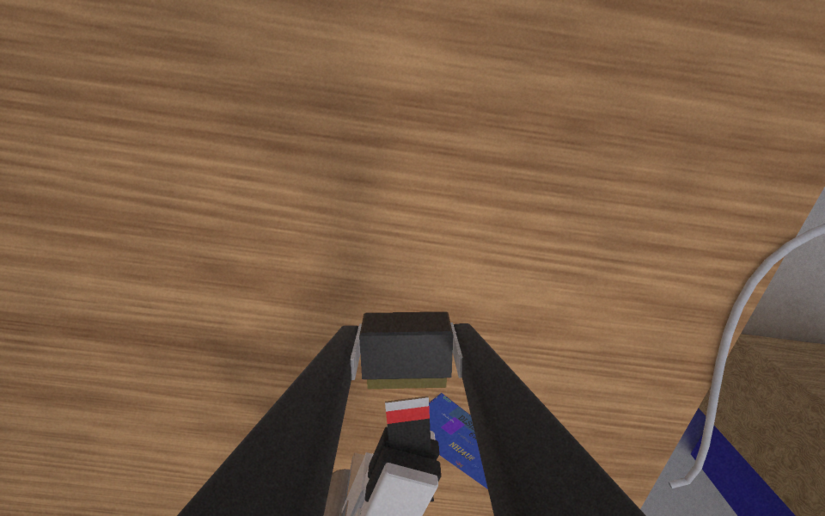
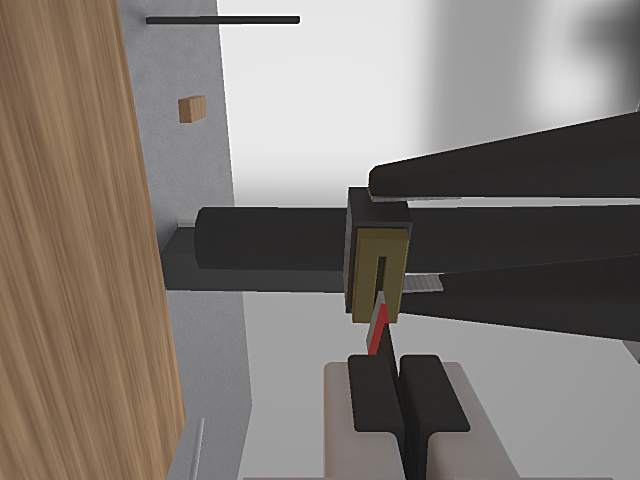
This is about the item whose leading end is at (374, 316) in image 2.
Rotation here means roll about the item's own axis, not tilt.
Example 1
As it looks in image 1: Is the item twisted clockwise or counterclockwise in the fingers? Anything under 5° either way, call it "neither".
counterclockwise

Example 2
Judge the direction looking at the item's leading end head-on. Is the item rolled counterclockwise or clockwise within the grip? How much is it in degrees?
counterclockwise, 7°

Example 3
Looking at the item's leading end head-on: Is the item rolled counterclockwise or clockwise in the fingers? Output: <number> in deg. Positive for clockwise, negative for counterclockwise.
-7

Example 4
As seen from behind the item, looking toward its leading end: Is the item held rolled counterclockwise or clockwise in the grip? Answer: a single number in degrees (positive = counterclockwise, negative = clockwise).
-7
